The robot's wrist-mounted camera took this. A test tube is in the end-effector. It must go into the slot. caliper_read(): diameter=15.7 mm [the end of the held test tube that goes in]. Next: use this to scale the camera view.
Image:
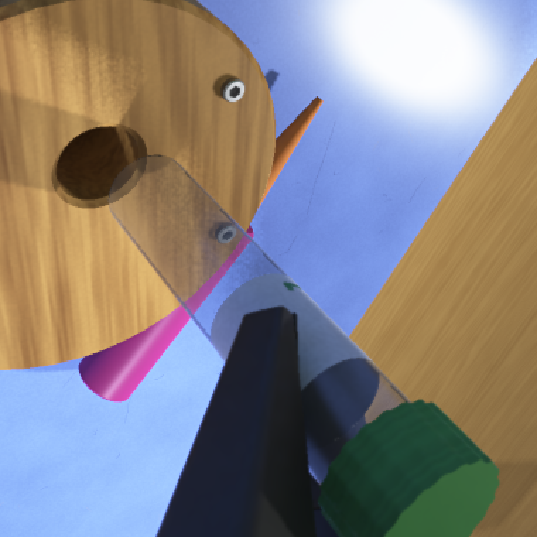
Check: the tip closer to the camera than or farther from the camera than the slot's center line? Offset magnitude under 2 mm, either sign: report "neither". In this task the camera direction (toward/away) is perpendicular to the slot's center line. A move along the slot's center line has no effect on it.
farther
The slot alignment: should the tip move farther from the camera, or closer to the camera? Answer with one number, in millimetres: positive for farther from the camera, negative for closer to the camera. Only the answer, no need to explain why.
-4.5
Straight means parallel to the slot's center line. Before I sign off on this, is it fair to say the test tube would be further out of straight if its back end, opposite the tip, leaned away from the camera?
No
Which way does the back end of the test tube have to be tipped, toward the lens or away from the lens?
Away from the lens
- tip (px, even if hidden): (146, 189)
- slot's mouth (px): (101, 167)
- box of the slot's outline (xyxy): [58, 129, 141, 203]
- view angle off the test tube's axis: 39°
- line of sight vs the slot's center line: 40°
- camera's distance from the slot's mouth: 15.5 cm
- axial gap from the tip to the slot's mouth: 7.4 mm
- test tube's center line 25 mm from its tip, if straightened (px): (209, 271)
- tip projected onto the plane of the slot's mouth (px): (130, 169)
